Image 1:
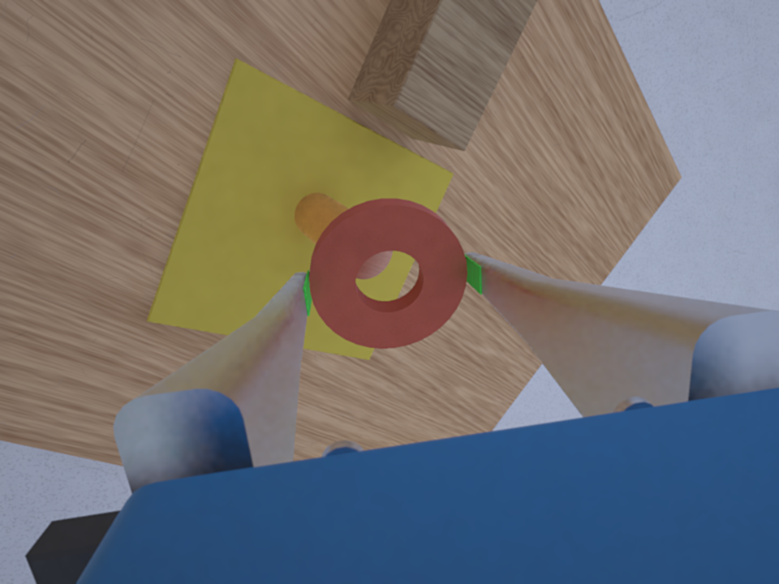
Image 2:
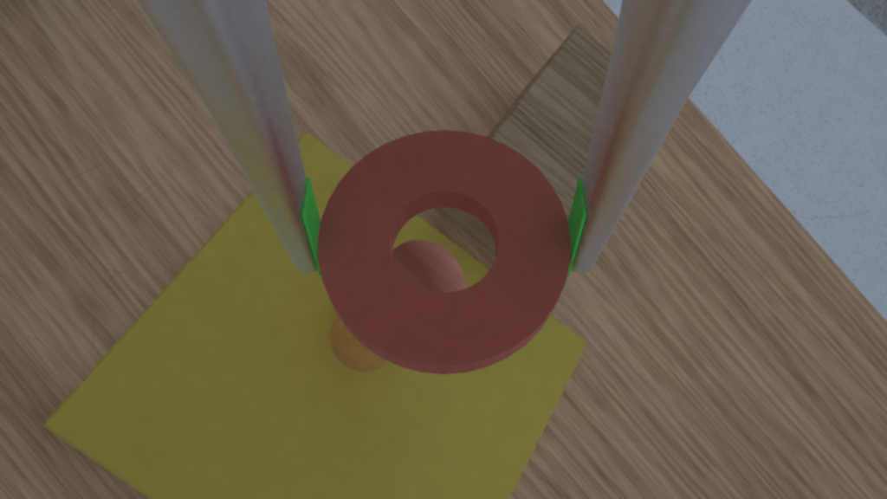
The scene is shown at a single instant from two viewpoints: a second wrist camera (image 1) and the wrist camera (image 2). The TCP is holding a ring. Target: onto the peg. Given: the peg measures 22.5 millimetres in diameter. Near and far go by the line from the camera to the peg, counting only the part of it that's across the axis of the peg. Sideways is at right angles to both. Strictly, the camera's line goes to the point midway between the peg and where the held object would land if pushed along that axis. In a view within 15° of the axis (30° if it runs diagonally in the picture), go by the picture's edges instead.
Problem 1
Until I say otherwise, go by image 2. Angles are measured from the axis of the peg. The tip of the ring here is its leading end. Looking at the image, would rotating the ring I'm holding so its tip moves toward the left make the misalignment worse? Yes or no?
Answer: No
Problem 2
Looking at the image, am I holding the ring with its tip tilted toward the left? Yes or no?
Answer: No
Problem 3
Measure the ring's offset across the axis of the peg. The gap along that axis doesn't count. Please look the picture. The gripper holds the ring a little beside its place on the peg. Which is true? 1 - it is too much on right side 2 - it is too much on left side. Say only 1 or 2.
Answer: 2
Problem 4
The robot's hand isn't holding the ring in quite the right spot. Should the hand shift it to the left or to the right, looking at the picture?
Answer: It should shift it to the right.
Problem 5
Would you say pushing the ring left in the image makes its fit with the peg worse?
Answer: Yes
